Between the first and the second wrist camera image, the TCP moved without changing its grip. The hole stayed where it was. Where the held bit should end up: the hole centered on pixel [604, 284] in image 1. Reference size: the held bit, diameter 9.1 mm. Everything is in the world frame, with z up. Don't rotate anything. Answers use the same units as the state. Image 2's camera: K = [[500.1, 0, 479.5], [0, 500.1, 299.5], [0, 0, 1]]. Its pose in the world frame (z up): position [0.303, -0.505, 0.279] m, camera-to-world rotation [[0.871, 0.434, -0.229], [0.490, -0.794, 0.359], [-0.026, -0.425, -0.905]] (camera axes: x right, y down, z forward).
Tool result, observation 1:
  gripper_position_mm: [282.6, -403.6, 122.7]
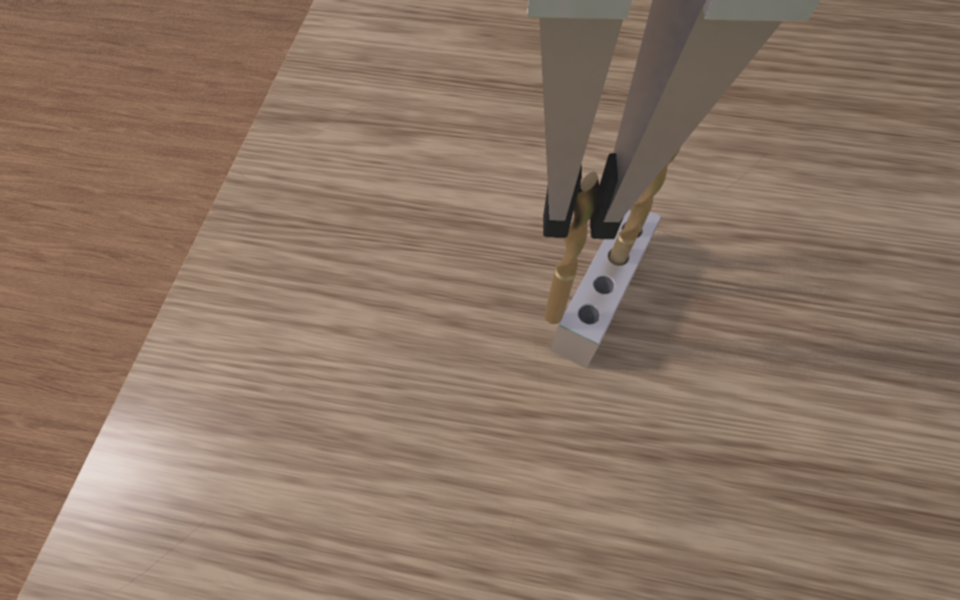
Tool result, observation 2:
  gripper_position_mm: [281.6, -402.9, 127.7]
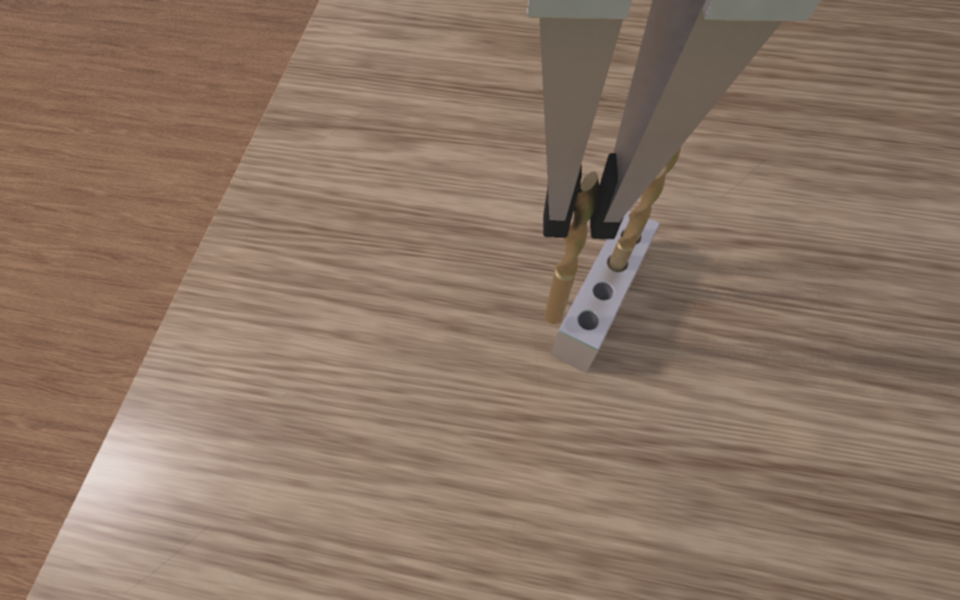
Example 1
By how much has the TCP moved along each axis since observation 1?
[-1.0, 0.7, 5.0]
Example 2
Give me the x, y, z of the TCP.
[281.6, -402.9, 127.7]
